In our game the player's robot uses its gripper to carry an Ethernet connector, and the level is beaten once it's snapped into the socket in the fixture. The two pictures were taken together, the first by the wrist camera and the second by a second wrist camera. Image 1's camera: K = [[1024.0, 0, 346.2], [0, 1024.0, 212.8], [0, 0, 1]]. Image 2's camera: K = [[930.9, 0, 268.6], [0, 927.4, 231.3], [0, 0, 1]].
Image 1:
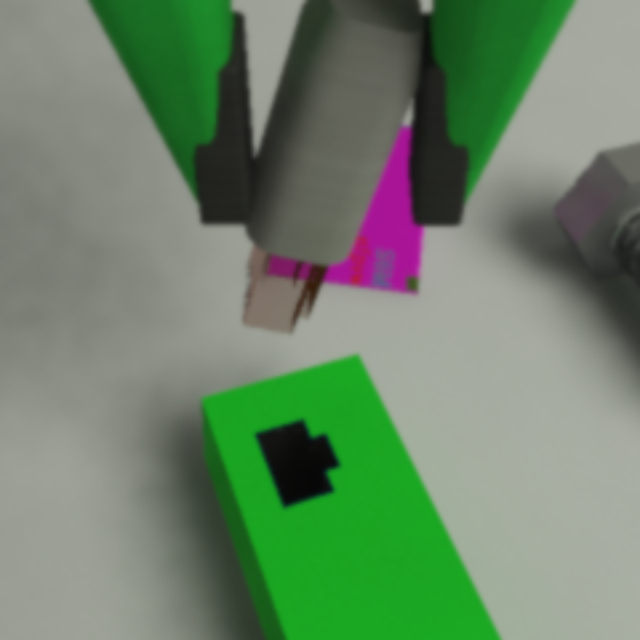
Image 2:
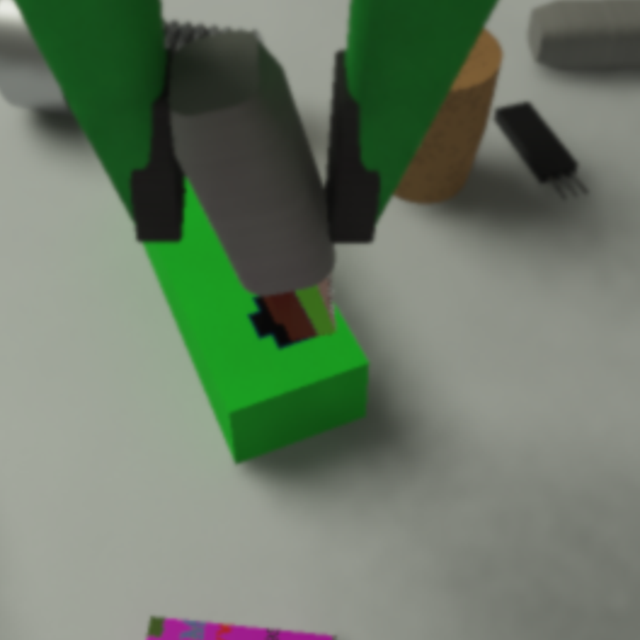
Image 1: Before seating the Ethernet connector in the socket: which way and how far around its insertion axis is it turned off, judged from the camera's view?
clockwise 21°
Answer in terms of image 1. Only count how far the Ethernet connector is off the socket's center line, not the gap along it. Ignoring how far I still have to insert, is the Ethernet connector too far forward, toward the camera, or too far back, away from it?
It's too far back.
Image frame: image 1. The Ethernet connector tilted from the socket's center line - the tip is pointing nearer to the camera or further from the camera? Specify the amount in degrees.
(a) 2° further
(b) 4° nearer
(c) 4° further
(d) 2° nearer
b
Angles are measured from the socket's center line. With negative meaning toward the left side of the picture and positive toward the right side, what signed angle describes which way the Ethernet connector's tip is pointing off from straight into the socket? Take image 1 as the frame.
-13°
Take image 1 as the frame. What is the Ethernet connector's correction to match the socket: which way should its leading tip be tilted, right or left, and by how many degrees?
Right, 13 degrees
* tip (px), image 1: [268, 299]
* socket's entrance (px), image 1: [293, 462]
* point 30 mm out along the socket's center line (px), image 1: [300, 323]
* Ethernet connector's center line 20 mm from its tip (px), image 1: [307, 187]
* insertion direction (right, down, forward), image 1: [-0.06, 0.71, 0.70]
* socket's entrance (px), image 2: [285, 316]
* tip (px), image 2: [312, 305]
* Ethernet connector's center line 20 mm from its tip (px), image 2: [277, 222]
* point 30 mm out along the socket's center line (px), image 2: [279, 191]
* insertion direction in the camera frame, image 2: [0.04, 0.69, 0.72]
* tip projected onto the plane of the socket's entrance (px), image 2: [312, 378]
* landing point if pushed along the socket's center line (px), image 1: [267, 383]
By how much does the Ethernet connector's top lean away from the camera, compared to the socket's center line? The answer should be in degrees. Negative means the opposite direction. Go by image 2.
-4
